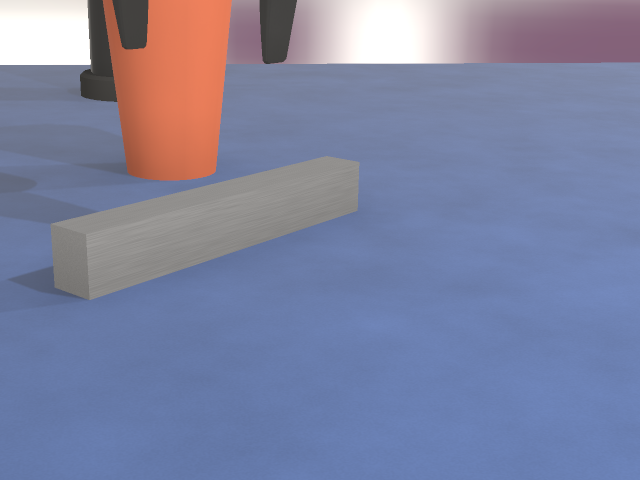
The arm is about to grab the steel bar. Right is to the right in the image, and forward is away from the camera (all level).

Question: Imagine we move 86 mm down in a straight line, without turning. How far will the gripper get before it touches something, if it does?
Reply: About 81 mm
